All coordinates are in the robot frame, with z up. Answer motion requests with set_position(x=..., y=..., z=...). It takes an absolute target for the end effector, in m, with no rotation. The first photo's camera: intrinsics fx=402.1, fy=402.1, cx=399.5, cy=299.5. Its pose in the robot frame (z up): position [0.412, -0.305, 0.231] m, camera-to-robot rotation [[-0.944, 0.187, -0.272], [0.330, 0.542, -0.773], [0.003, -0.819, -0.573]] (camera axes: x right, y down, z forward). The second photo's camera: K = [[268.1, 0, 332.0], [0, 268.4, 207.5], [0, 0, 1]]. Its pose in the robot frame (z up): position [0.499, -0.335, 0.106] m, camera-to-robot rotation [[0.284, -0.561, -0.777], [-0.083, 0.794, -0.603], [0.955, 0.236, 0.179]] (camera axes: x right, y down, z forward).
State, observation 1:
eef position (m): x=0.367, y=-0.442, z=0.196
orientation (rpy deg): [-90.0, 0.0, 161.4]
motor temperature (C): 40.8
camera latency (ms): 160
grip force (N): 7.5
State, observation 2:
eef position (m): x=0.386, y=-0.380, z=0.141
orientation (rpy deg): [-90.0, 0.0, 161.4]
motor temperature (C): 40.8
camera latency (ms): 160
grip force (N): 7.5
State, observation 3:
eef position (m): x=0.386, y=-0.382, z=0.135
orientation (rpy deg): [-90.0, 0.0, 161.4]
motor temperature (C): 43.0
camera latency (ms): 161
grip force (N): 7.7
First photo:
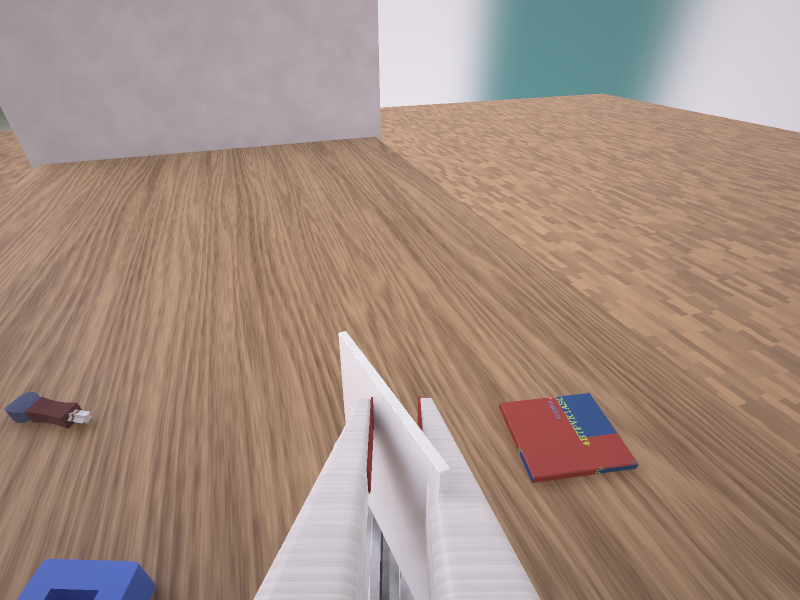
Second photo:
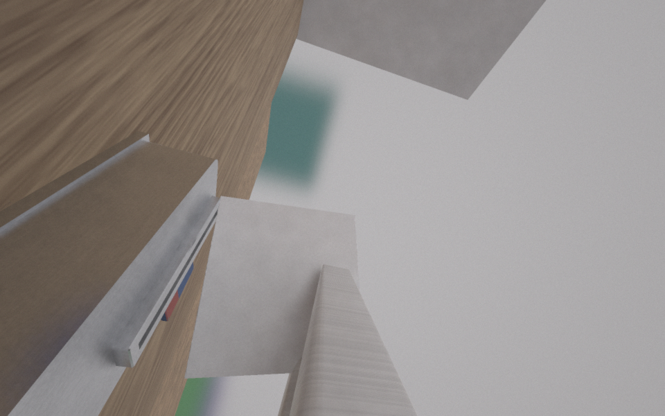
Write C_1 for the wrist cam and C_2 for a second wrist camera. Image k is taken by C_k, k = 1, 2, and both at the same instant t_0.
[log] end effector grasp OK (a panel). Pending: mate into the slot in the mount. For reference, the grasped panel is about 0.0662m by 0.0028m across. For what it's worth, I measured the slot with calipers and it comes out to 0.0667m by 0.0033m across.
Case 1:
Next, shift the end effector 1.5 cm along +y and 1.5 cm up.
set_position(x=0.386, y=-0.367, z=0.150)
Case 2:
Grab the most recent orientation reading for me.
[-90.0, 0.0, 161.4]
